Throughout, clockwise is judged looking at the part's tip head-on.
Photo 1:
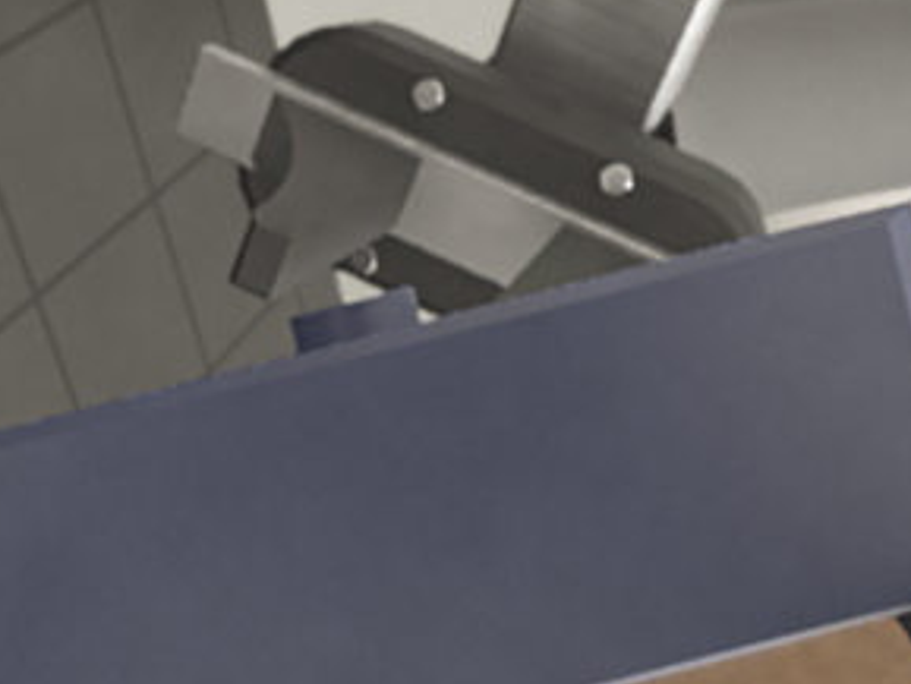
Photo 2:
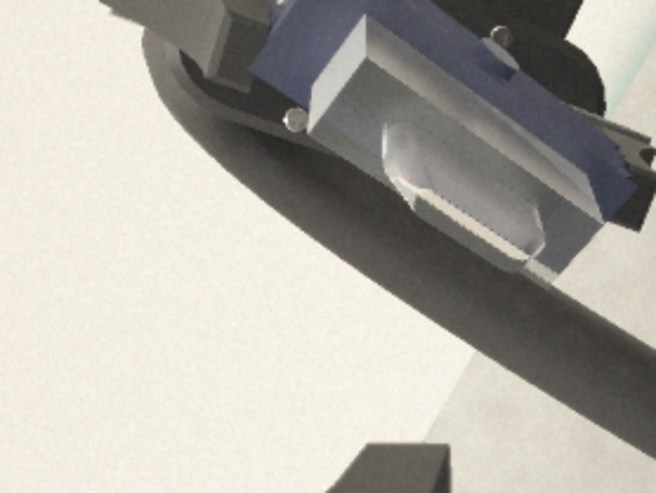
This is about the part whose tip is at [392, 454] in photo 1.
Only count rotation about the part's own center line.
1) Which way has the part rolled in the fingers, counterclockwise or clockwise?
clockwise
